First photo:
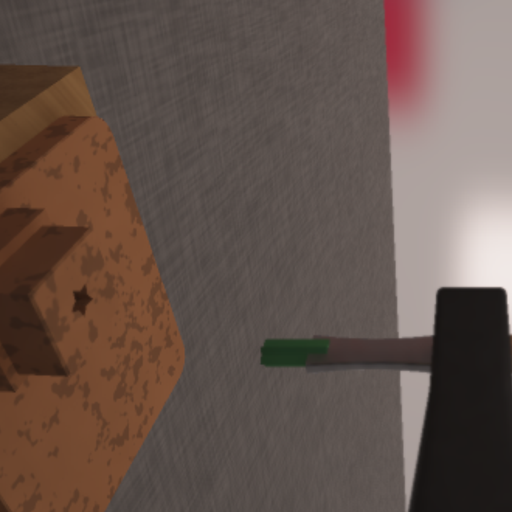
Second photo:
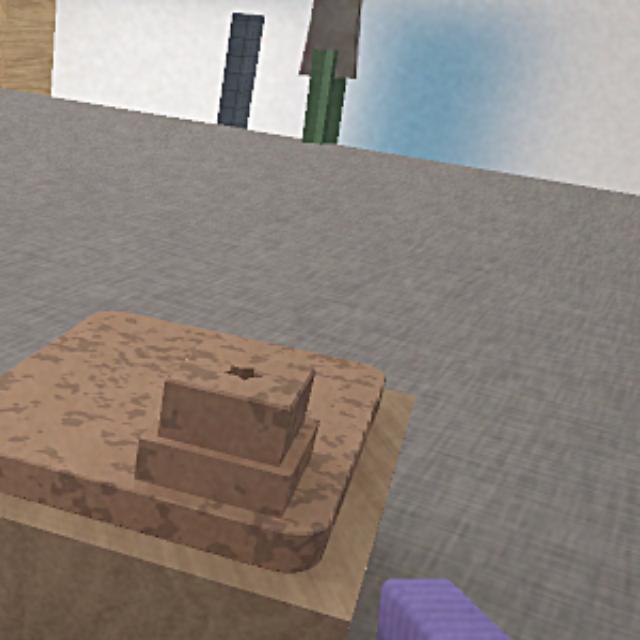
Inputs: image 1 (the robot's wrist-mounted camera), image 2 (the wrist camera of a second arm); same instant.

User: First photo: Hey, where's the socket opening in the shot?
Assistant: (81, 300)
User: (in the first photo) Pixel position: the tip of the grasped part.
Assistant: (263, 353)
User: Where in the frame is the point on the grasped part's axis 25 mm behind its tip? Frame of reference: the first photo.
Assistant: (415, 353)
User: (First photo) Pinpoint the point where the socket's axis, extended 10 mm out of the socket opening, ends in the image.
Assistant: (141, 303)
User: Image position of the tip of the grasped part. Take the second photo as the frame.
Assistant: (318, 142)
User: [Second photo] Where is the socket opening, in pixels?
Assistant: (243, 372)
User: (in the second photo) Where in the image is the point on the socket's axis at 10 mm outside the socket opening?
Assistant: (256, 303)
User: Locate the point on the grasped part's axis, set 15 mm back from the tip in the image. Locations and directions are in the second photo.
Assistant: (336, 10)
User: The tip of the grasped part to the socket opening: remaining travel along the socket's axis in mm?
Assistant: 30.0 mm
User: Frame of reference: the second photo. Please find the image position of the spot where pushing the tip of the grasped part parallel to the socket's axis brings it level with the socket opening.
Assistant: (275, 361)
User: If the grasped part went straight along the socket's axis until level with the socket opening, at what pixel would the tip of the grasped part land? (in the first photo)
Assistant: (87, 345)
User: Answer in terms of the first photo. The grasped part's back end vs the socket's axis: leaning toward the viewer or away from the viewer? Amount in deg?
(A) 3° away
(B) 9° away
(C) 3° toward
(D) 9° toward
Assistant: A
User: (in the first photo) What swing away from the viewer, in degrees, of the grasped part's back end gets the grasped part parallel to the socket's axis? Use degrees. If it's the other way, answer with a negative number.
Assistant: -3
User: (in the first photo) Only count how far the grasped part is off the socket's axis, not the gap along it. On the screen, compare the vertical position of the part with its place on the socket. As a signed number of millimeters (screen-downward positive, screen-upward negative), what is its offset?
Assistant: +7.3 mm
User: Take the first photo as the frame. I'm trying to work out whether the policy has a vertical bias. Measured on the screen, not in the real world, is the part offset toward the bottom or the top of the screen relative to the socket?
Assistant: Bottom
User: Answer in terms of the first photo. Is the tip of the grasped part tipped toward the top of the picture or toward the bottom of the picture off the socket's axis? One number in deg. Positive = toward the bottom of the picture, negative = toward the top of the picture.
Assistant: 3
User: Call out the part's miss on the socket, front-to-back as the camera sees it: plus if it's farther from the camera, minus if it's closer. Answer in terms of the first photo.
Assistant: +3.1 mm
